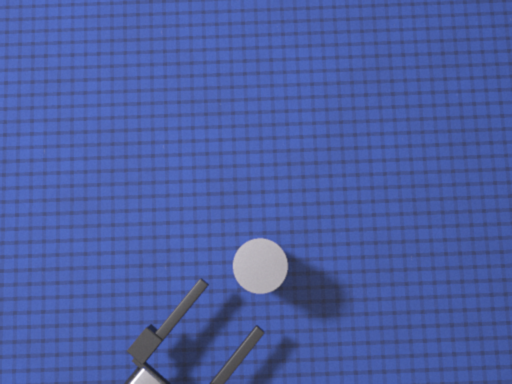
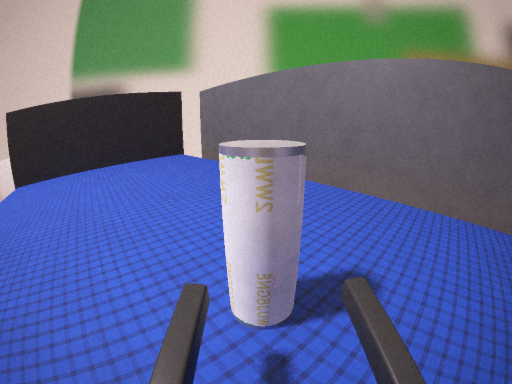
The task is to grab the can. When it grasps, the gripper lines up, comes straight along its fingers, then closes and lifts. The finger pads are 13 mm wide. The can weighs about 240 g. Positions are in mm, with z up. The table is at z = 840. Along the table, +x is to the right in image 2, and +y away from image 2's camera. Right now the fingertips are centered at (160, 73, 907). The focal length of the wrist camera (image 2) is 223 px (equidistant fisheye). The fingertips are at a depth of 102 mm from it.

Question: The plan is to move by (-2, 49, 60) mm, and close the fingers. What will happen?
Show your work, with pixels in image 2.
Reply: Open fingertips: (212, 156) and (324, 156)
Their height above the table: 127 mm
Way in: clear.
The fingers overlap it by 22 mm from their tips.
Width at the pads: 50 mm
Once gripped, the pads press on it about 10° from head-on.
Weight: about 240 g
Center of mass: (262, 240)
The pads can hold that.
Answer: It's held firmly, and lifts cleanly.
